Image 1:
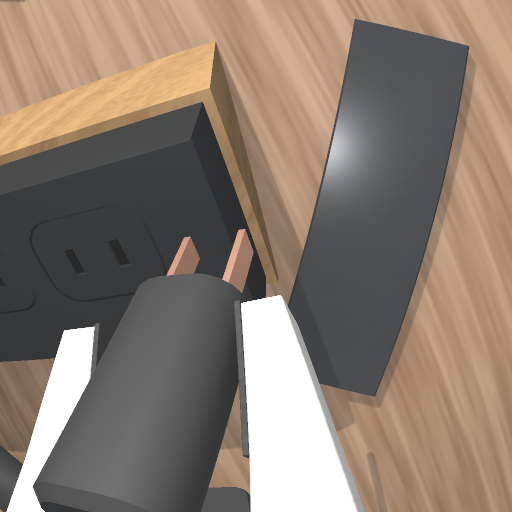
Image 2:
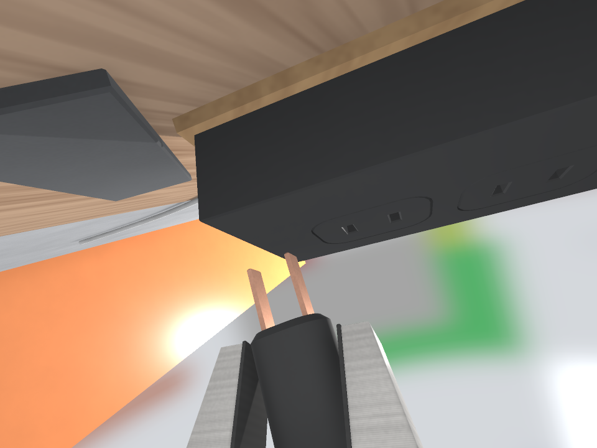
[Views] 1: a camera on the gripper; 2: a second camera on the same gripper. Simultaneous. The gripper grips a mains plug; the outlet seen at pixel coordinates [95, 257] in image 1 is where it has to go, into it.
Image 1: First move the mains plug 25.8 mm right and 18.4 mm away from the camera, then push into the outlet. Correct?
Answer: No. That move goes the wrong way. Tilt the mains plug's back end 6° right and 6° toward the camera, pivoting on its tip. Shift the mains plug 25.8 mm left and 18.4 mm away from the camera. Then slide it straight in.
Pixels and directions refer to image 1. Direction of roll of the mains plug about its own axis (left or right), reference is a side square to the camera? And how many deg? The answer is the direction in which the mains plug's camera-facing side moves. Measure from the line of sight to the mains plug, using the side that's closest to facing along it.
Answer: left, 34°
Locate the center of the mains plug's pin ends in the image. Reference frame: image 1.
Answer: [218, 243]
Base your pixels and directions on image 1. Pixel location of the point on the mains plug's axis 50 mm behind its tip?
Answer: [140, 445]
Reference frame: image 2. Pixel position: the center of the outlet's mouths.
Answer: [372, 223]
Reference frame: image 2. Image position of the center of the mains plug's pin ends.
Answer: [271, 262]
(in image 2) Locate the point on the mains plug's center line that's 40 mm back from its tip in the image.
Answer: [312, 407]
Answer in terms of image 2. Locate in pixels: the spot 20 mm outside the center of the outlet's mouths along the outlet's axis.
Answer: [390, 295]
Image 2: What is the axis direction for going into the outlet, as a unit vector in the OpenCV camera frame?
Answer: [-0.16, -0.93, 0.34]
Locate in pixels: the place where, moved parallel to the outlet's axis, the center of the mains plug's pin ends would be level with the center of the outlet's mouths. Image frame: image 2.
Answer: [269, 250]
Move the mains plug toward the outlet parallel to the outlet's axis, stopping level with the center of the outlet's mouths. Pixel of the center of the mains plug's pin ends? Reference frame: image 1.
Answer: [220, 233]
